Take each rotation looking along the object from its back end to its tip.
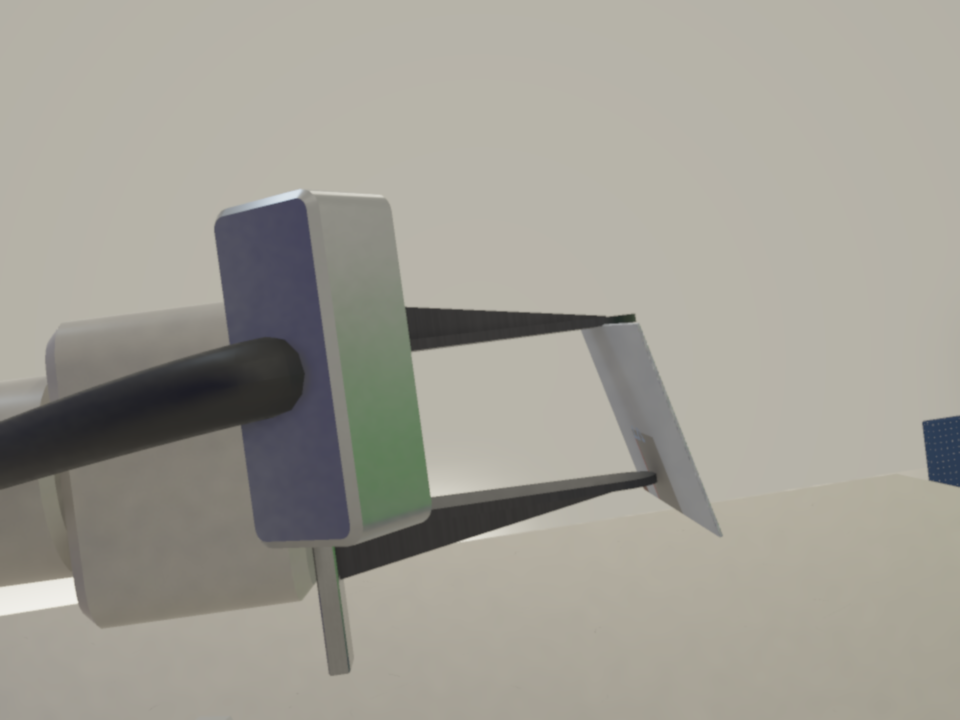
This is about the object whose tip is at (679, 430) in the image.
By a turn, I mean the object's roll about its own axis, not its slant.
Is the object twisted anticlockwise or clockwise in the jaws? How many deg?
clockwise, 14 deg
